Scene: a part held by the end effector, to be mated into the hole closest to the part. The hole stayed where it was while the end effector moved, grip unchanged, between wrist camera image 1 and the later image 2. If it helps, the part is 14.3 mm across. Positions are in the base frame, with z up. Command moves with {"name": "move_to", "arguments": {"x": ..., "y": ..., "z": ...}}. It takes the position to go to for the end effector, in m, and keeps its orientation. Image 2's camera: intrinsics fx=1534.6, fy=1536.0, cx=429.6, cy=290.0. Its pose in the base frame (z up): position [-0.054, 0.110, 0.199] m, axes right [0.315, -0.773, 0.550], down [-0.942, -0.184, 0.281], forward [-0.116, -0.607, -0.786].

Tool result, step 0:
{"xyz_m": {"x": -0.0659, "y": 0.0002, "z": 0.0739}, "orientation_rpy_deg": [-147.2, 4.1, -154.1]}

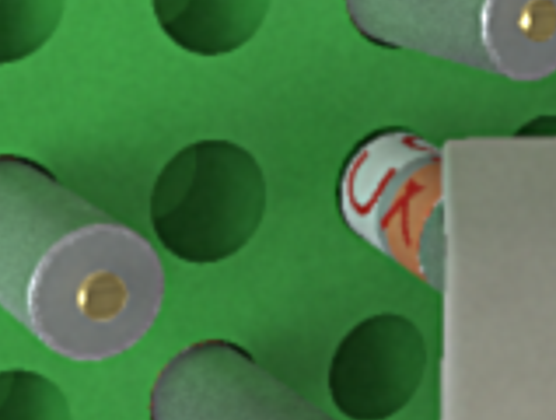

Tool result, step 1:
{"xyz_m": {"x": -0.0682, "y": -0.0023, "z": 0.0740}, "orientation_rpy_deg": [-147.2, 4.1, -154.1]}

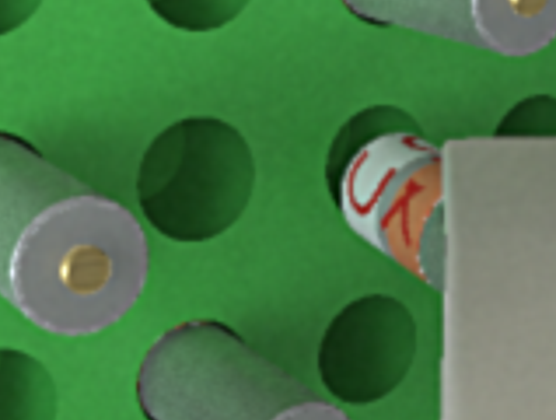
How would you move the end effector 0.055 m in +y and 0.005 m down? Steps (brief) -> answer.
Now at {"x": -0.0682, "y": -0.0023, "z": 0.0740}
Move by {"x": 0.0000, "y": 0.0550, "z": -0.0050}
x: -0.0682 + 0.0000 = -0.0682
y: -0.0023 + 0.0550 = 0.0527
z: 0.0740 - 0.0050 = 0.0690
=> {"name": "move_to", "arguments": {"x": -0.0682, "y": 0.0527, "z": 0.0690}}
